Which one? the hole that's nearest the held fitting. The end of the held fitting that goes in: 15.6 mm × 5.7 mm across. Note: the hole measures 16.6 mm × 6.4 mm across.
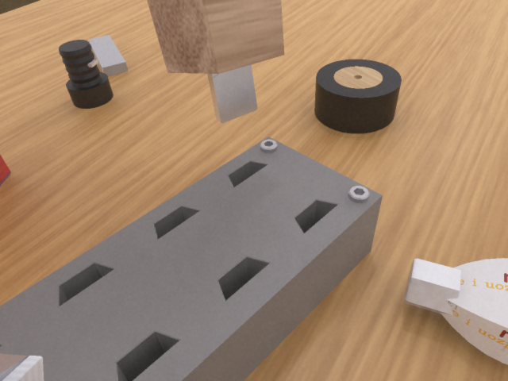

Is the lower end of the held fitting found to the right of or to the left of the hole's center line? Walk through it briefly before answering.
Tip at (234,115), hole at (245,171)
Gap along the axis ≈ 22.8 mm
Pushed straight in, it lands at (240,170)
Its miss has a component of 4.8 px to the left
Scale that way ≈ 2.79 px/mm
Offset = 4.8 / 2.79 = 1.7 mm
=> left
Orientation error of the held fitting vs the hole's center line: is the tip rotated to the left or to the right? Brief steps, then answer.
Tip at (234,115)
30 mm back along its center line: (216,15)
If it were straight, that would be at (224,20)
The difference has a component of 7.0 px to the left
At about 3.57 px/mm, that's 7.0 / 3.57 = 2.0 mm
Its top leans asin(2.0 / 30) = 4° that way, so its tip points to the right
=> right
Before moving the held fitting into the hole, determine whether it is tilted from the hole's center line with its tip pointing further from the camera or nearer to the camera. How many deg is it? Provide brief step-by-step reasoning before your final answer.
If it were straight, the held fitting would be seen about 59° from end-on
It's seen about 76° from end-on
Its top leans 76 - 59 = 17° further from the camera, so its tip points nearer to the camera
=> nearer, 17°
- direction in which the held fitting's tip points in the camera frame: [0.15, 0.90, 0.42]
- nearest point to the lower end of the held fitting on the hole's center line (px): (239,116)
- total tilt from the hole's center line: 18°
